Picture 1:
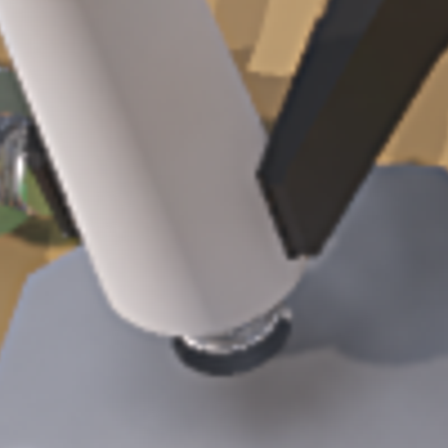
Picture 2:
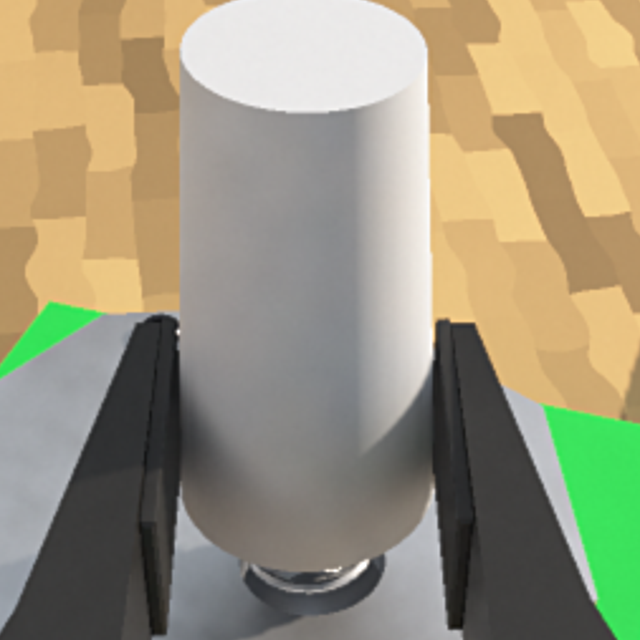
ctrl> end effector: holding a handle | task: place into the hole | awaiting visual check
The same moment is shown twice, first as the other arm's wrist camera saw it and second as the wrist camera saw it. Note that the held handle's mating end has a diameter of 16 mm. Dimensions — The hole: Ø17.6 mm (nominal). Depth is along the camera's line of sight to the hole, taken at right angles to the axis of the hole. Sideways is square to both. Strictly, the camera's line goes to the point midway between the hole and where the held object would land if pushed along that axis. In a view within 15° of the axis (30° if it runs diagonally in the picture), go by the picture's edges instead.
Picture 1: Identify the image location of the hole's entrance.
(231, 329)
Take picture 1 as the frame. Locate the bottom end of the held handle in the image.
(230, 312)
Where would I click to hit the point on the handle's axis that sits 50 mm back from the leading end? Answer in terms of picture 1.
(114, 39)
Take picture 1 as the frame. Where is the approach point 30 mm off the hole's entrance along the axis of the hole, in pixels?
(166, 180)
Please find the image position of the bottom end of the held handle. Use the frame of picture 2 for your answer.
(308, 546)
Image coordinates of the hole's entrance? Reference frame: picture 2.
(312, 560)
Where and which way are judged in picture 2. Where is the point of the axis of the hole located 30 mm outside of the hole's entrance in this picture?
(312, 371)
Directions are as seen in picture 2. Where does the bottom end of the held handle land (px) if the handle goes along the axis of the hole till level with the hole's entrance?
(308, 563)
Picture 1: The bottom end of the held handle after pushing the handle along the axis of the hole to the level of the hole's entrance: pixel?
(236, 326)
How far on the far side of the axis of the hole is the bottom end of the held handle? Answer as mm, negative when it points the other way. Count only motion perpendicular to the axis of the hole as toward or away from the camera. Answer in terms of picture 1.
0.2
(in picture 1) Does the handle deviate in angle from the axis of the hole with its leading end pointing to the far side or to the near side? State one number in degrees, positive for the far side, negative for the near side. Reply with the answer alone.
0
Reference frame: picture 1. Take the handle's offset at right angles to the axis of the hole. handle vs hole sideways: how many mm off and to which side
0.7 mm, right
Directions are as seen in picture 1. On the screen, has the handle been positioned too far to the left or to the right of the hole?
It has been positioned too far to the right.
